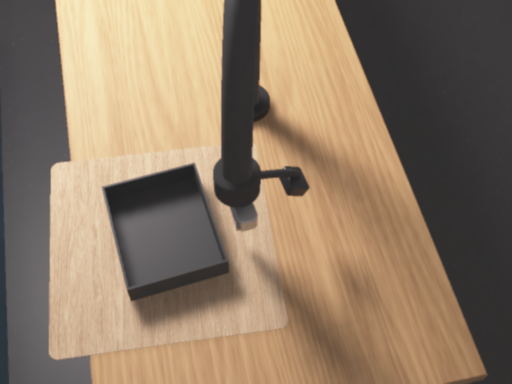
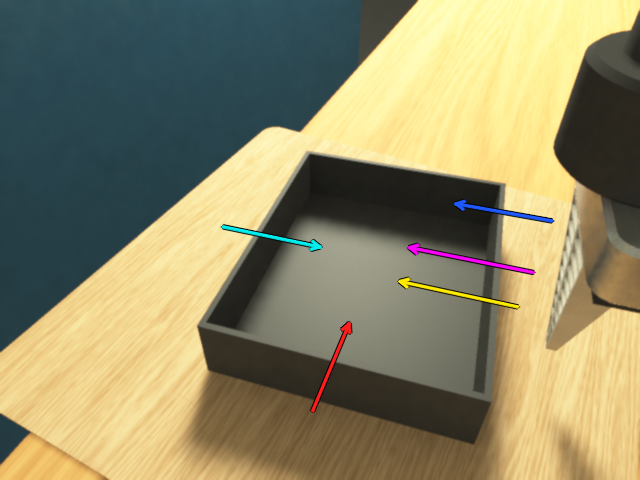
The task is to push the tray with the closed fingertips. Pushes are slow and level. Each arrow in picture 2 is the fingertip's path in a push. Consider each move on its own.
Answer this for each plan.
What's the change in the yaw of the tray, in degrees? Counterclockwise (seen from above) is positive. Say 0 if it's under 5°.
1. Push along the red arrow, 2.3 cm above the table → 0
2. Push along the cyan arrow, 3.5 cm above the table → 0
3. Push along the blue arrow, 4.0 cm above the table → 11
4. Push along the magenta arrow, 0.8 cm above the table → 15
